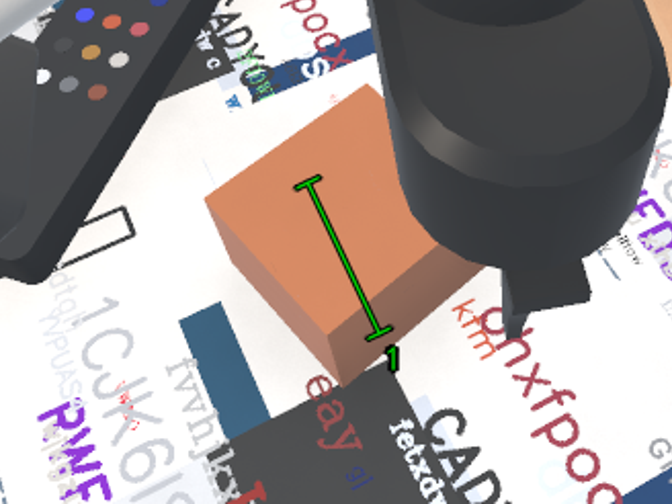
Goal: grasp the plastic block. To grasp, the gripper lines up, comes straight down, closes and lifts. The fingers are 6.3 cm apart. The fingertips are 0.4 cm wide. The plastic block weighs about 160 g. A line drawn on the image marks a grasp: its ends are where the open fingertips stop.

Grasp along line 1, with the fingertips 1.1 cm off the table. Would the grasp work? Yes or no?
No
